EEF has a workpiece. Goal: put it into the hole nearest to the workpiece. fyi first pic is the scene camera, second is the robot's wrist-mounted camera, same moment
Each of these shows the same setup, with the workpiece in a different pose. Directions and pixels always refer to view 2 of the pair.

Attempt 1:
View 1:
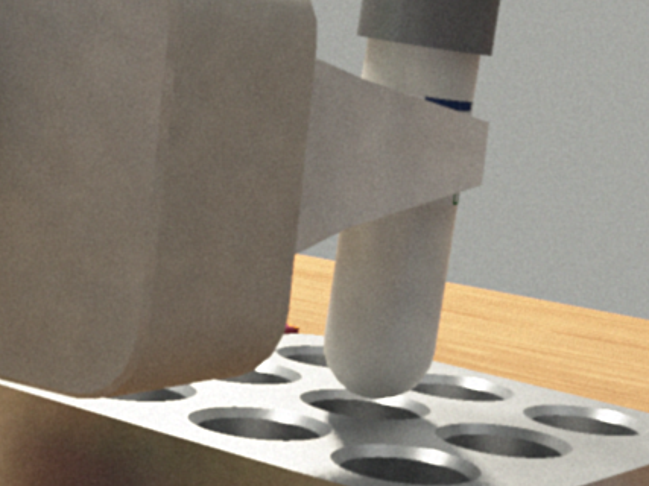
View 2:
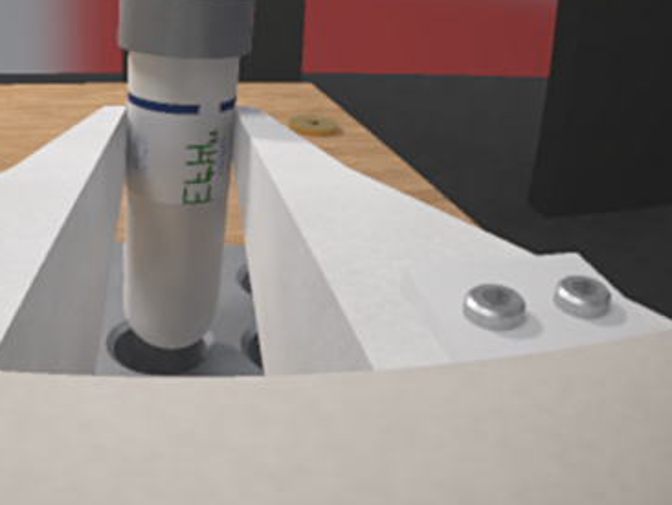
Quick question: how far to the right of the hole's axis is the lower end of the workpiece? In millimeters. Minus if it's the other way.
2.5
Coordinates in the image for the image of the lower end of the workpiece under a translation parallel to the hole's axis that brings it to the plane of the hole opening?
x=169, y=345

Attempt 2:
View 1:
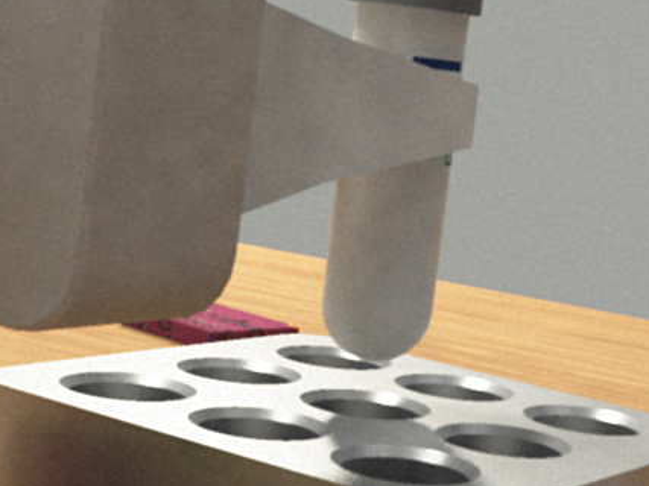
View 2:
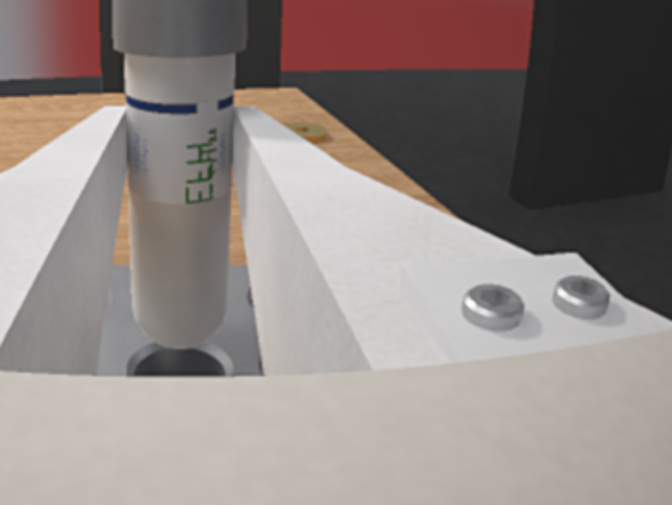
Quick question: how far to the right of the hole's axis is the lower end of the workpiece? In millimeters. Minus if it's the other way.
0.0
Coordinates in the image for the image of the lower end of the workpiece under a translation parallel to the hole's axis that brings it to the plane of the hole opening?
x=179, y=368

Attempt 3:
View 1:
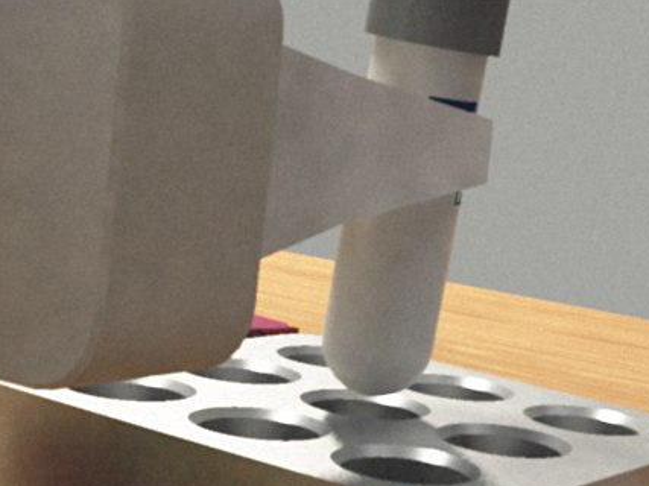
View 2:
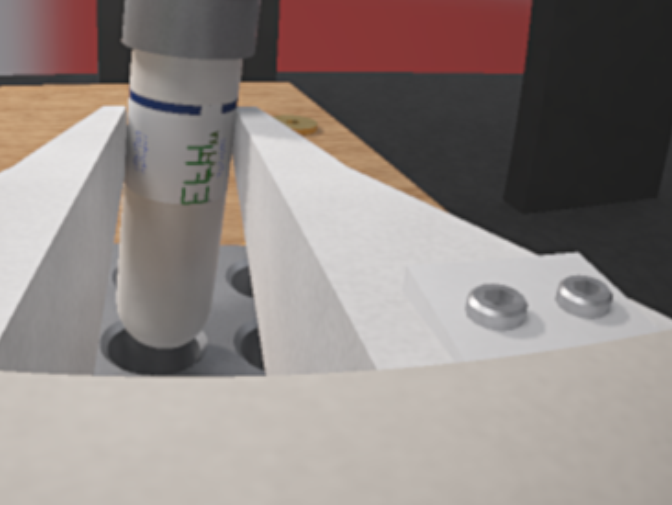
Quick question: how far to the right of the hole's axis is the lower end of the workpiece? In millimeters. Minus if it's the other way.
1.9
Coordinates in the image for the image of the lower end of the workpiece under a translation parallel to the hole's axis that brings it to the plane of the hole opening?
x=160, y=347
